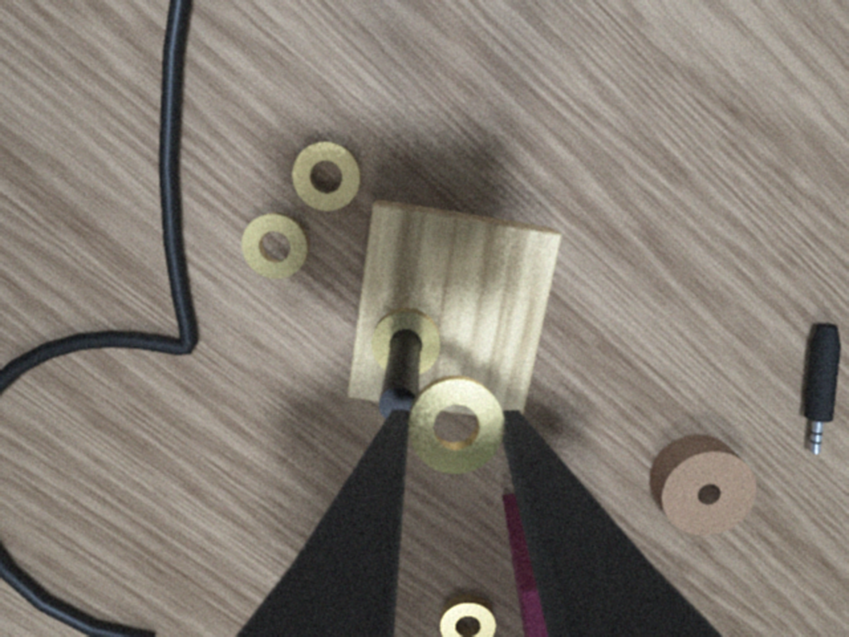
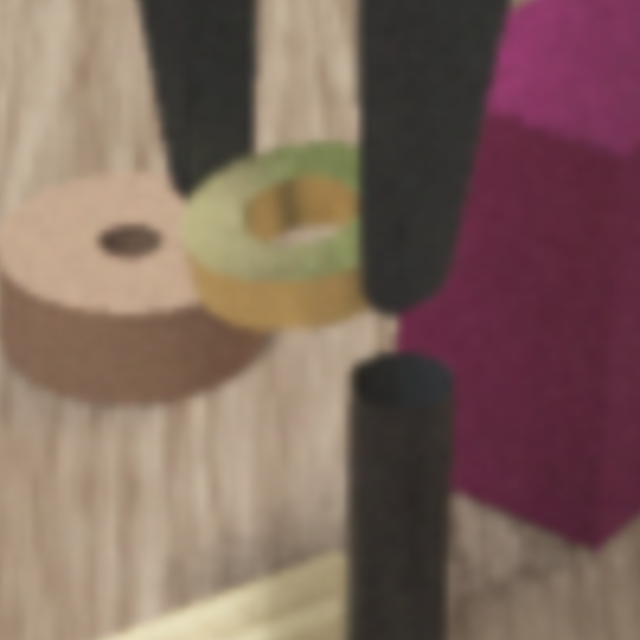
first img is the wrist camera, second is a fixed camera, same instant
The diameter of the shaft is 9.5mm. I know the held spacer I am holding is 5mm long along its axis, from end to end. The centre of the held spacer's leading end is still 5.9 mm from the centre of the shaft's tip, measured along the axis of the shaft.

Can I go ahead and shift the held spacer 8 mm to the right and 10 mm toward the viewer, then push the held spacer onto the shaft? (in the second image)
No. Swing the held spacer's tail end 9 degrees to the right and 5 degrees away from the viewer, pivoting on its leading end. Then make that move, and slide it straight on.
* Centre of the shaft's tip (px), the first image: (398, 405)
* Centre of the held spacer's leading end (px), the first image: (454, 420)
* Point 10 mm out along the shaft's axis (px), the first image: (396, 423)
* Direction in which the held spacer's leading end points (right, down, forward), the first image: [-0.06, -0.09, 0.99]
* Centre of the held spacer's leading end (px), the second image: (309, 260)
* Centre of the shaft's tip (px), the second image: (401, 380)
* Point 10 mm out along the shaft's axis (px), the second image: (404, 282)
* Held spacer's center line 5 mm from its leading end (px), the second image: (300, 214)
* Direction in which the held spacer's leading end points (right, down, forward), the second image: [0.14, 0.82, 0.56]
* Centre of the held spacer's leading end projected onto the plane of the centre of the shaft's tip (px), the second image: (308, 316)
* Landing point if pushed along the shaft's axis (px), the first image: (453, 410)

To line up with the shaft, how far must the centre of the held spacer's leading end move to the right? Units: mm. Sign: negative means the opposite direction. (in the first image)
-13

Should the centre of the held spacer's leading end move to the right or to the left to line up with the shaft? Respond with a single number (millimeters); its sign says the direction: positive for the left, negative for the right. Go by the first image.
13
